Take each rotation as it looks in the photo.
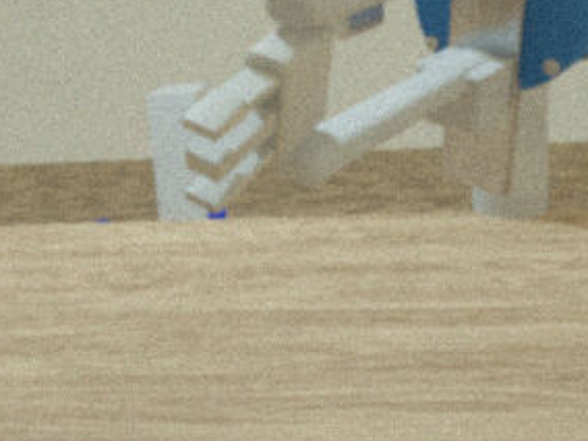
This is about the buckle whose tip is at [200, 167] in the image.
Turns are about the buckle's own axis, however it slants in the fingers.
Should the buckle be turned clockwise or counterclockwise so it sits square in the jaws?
Counterclockwise
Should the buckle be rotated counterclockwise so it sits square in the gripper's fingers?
Yes
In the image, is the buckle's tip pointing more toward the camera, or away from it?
Toward
